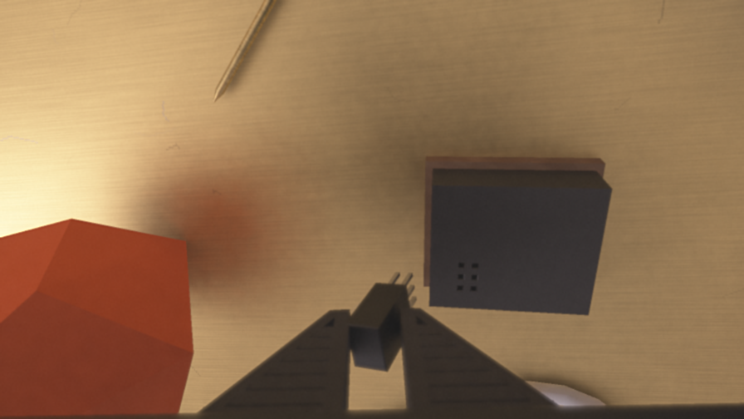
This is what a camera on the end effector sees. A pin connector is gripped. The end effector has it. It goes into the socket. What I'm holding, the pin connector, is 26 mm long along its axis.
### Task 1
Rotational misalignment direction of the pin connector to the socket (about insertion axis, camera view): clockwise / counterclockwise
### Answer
counterclockwise

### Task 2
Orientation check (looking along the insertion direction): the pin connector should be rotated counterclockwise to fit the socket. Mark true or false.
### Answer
False

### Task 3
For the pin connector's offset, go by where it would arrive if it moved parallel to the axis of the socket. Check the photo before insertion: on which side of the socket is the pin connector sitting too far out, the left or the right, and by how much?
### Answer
The left, 15.8 mm

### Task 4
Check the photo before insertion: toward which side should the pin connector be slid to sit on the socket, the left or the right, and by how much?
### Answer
The right, 15.8 mm

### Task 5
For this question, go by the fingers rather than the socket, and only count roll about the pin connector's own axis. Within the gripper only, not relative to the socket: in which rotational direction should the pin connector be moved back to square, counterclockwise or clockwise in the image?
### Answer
Clockwise

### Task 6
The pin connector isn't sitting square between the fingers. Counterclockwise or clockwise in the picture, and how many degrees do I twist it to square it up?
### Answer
Clockwise, 9°

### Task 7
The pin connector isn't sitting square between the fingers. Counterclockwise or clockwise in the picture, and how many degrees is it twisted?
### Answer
Counterclockwise, 9°

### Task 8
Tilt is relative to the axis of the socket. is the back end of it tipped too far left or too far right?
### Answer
left

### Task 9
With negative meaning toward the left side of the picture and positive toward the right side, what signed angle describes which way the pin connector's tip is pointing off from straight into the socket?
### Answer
+16°

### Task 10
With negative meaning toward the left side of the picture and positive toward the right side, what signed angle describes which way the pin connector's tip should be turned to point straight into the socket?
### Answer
-16°
